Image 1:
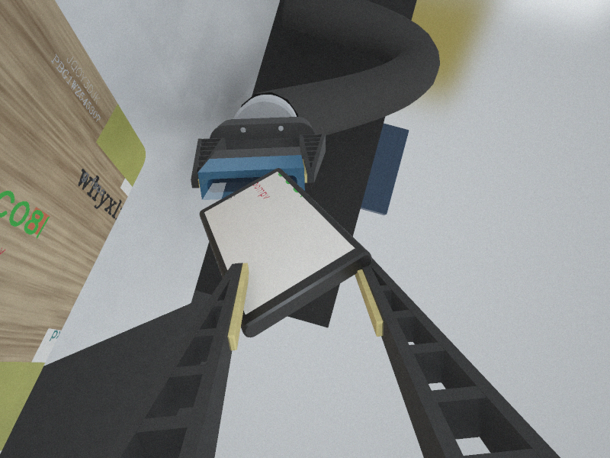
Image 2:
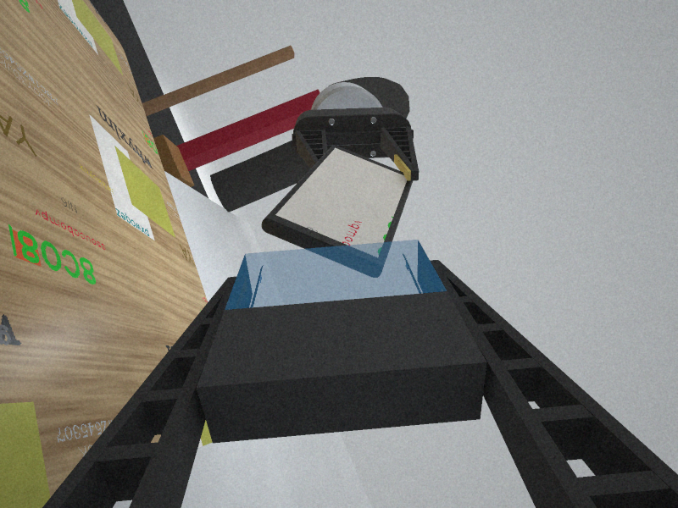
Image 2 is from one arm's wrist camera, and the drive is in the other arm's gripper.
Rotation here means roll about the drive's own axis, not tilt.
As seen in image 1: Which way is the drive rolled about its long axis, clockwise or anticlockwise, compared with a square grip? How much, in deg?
anticlockwise, 18°
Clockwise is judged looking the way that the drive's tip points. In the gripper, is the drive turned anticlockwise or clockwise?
anticlockwise
